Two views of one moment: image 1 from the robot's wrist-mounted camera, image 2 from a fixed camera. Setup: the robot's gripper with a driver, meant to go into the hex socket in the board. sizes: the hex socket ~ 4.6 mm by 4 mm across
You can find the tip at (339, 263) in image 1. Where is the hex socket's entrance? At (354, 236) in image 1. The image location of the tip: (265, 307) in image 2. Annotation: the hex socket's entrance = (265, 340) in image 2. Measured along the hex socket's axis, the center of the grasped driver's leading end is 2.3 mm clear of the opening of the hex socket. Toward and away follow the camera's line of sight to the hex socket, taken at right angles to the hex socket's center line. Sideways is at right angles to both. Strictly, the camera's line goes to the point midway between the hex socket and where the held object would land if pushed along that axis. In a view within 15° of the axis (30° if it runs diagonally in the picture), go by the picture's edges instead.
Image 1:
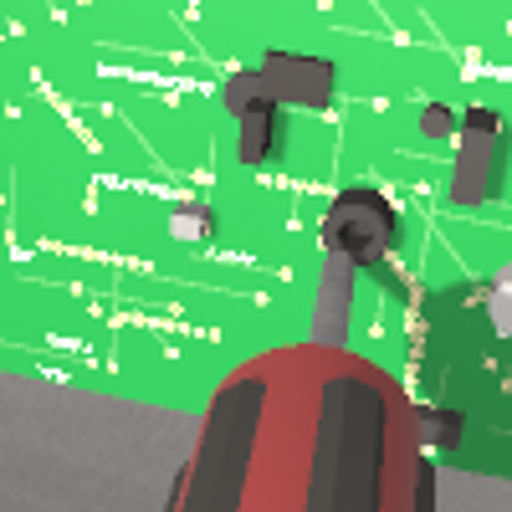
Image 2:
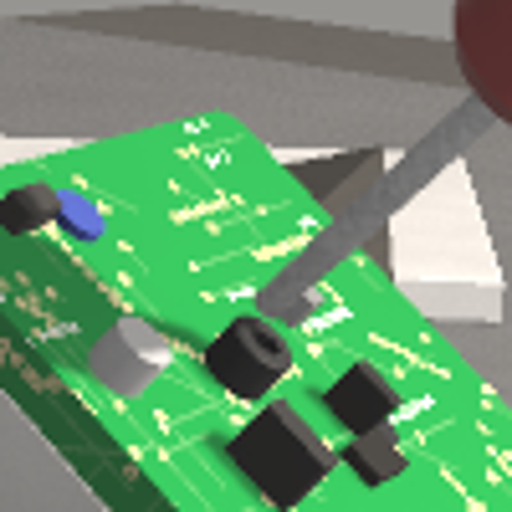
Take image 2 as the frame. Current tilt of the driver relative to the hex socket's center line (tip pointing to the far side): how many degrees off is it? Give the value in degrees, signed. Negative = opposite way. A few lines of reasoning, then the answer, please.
If it were straight, the driver would be seen about 65° from end-on
It's seen about 59° from end-on
Its rear end leans 65 - 59 = 6° to the near side, so its tip points to the far side
So: 6

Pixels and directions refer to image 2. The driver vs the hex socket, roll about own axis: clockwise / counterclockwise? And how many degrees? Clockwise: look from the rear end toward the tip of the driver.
Can't tell exactly from this view: somewhere between 27 degrees clockwise and 10 degrees counterclockwise. A closer look or another angle would help.

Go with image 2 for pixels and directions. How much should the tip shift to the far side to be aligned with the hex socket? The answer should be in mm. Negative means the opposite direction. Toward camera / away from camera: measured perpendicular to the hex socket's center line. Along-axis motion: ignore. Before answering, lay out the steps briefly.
Image 2: tip at (265, 307), hex socket at (265, 340)
Image 1: tip at (339, 263), hex socket at (354, 236)
Let g be the gap along the axis, d the offset away from image 2's camera, and s the offset to the right in image 2
s ≈ -2.6 mm
In image 2 it looks 2.7 mm out along the axis: 0.91 g + 0.42 d = 2.7
In image 1 it looks -0.6 mm across the axis (right is positive): -0.93 d - 0.36 s = -0.6
Solving: g = 2.2 mm, d = 1.7 mm
So: -1.7

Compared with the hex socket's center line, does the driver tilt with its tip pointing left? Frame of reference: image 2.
yes
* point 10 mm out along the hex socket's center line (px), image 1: (341, 272)
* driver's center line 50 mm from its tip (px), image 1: (306, 478)
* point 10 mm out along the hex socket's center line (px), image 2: (321, 282)
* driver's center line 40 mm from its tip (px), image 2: (503, 89)
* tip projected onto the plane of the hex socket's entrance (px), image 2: (252, 320)
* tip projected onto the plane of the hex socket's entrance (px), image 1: (342, 255)

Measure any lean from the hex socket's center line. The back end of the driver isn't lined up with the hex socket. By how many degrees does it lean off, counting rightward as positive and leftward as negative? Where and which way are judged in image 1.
+5°
